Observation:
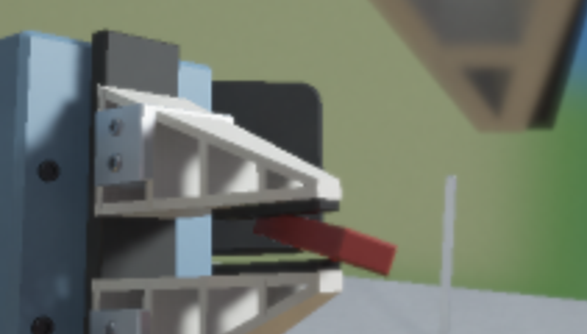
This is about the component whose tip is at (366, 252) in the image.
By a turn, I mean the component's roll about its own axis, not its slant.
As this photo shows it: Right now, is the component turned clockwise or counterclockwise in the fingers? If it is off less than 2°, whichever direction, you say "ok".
Clockwise
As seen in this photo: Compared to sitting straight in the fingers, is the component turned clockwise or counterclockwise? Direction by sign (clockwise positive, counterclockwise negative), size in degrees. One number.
18
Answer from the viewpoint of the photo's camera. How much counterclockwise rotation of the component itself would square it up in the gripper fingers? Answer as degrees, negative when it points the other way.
18
